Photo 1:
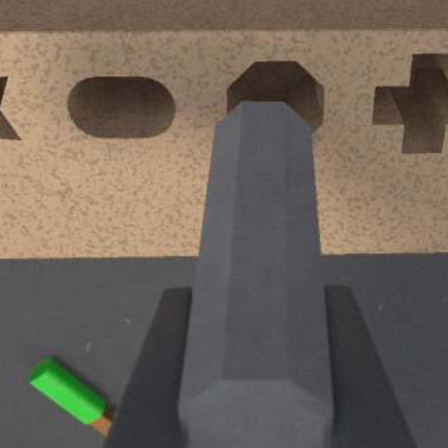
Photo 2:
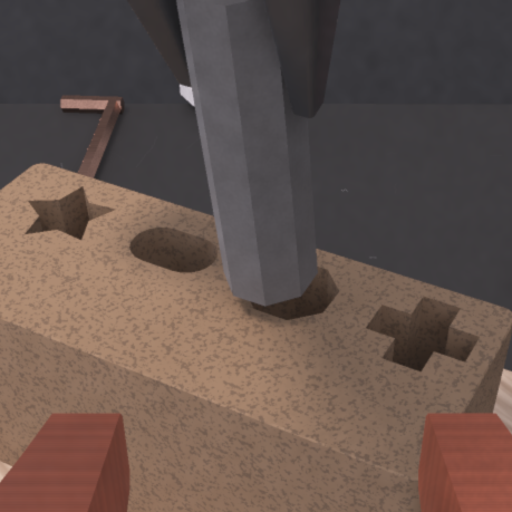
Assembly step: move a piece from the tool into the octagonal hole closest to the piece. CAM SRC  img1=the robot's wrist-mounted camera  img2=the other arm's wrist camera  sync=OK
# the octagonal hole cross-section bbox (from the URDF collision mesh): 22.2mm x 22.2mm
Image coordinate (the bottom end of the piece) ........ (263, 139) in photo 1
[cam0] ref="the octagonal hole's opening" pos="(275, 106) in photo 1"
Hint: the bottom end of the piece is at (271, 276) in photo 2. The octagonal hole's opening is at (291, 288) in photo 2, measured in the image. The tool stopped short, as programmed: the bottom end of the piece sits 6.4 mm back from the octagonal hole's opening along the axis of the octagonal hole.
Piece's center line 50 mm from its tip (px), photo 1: (259, 304)
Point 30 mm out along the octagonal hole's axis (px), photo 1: (280, 173)
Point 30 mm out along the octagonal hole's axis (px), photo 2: (291, 184)
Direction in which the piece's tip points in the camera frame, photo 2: [0.09, 0.61, 0.78]
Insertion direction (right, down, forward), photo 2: [0.02, 0.67, 0.74]
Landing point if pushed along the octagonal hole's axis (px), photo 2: (271, 296)
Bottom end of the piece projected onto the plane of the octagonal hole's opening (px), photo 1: (262, 126)
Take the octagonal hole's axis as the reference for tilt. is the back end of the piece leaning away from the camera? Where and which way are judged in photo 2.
no
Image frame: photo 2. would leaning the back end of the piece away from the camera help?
yes
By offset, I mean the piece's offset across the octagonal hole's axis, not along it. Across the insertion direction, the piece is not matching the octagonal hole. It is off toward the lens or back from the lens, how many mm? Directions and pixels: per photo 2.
Toward the lens, 3.0 mm.
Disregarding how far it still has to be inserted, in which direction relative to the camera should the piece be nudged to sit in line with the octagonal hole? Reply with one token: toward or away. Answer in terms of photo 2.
away
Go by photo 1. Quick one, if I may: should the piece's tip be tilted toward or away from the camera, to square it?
Away
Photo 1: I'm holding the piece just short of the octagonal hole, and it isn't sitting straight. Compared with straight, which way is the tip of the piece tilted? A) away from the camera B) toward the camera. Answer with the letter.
B
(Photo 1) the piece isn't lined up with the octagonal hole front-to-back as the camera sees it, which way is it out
back, away from the camera
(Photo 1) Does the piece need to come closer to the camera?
Yes.
